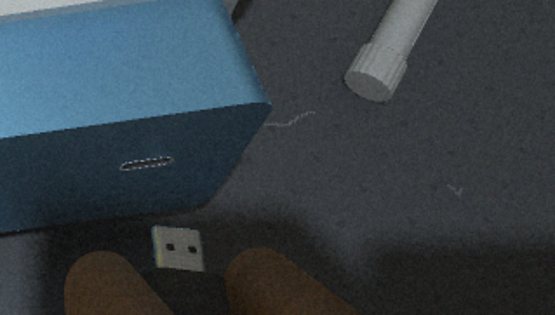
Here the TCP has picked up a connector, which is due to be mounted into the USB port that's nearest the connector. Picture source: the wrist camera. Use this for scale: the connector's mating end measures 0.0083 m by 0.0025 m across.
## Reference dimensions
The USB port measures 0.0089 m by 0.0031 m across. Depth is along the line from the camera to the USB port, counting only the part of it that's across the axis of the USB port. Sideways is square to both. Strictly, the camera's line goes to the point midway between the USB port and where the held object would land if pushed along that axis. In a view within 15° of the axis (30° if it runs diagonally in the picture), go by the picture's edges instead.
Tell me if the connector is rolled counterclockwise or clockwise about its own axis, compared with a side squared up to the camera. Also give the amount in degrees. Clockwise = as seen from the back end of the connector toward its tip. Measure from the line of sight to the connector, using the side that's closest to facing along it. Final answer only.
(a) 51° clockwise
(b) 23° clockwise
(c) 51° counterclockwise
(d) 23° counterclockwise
b
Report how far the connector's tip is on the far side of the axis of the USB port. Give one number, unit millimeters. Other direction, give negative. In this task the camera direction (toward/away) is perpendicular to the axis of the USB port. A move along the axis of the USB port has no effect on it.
-3.5
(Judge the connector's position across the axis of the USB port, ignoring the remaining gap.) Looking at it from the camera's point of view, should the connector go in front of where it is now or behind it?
behind
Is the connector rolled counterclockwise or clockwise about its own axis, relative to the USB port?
clockwise
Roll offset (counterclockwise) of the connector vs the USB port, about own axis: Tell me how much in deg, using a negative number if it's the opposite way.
-10
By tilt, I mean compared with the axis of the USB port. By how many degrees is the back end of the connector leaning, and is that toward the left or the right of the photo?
11°, toward the left.
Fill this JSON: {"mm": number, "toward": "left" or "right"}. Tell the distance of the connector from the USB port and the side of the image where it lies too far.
{"mm": 1.1, "toward": "right"}
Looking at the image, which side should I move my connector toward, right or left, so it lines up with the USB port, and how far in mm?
Left, 1.1 mm
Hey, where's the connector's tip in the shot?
(175, 229)
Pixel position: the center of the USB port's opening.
(146, 163)
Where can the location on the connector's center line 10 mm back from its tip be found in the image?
(184, 293)
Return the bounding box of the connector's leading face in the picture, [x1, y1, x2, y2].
[150, 225, 200, 233]
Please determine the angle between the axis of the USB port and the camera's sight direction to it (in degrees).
73
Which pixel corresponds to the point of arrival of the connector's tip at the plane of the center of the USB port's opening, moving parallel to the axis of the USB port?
(150, 156)
